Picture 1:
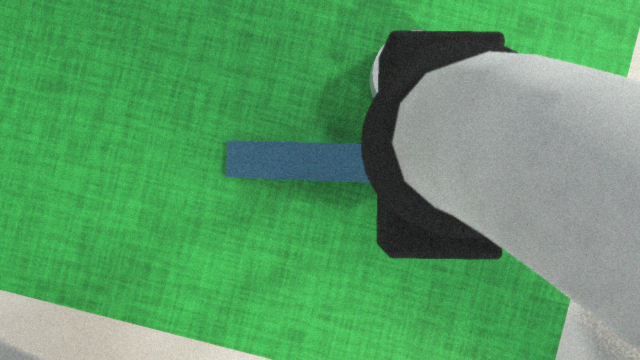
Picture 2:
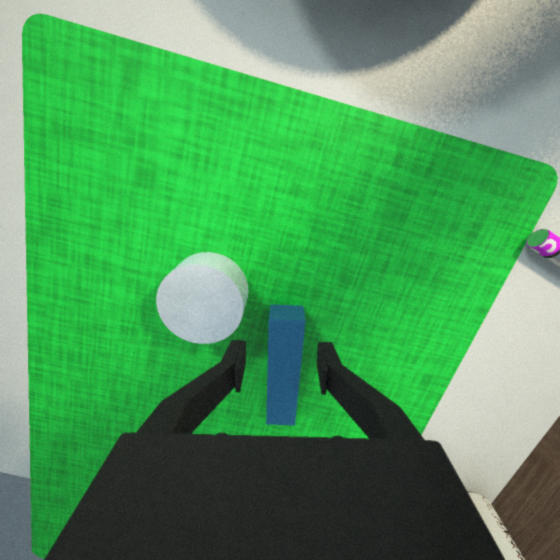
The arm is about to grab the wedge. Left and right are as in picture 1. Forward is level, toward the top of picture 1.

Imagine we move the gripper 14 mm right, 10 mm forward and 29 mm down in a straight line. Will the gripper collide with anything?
No
